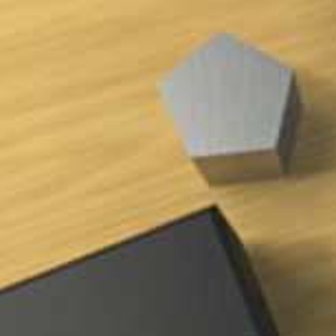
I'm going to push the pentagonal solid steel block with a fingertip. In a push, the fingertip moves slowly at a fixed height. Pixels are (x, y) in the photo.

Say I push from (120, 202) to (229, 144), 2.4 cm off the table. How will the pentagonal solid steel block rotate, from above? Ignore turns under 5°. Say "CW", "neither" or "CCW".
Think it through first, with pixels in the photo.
In the photo, it goes mostly right.
The center of mass is at (235, 115). Projected to the push's height, it's at (231, 106).
The push's line passes below the center of mass.
Pushing right, below the center of mass, turns it counterclockwise.
Answer: CCW
